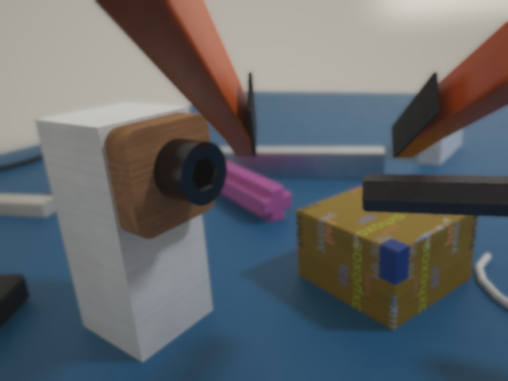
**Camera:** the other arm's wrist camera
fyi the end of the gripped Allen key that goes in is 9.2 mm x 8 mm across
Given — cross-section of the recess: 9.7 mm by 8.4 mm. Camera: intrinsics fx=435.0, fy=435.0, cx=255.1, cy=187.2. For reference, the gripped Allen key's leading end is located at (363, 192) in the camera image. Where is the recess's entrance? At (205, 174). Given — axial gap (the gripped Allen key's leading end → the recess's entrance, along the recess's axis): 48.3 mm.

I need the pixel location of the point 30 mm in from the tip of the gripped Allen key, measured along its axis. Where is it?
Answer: (501, 196)

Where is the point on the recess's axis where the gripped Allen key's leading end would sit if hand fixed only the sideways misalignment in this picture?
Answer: (353, 202)

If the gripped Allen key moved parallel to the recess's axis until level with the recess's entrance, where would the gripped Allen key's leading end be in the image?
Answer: (216, 167)

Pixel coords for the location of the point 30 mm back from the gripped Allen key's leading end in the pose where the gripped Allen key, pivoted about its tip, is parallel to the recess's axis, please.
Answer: (501, 216)

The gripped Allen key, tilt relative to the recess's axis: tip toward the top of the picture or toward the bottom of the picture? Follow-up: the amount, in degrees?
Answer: down, 9 deg

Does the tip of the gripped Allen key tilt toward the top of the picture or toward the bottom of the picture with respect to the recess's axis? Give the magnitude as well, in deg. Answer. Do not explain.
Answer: down, 9 deg

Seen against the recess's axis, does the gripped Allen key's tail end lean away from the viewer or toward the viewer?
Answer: away

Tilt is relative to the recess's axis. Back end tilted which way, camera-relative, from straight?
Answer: Away from the camera.

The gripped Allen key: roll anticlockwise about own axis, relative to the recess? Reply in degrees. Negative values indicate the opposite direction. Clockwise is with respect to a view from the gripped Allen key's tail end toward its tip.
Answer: +3

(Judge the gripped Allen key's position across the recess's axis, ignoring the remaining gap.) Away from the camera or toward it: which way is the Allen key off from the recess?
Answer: away

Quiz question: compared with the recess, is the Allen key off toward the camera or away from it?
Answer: Away from it

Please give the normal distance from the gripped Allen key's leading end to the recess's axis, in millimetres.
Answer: 5 mm
